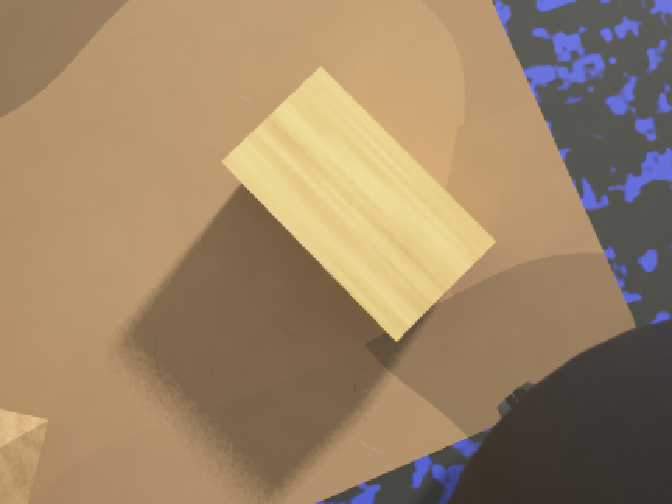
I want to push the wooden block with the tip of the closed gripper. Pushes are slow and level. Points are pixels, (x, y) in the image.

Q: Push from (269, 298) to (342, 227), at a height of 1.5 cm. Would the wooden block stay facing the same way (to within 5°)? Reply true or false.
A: true
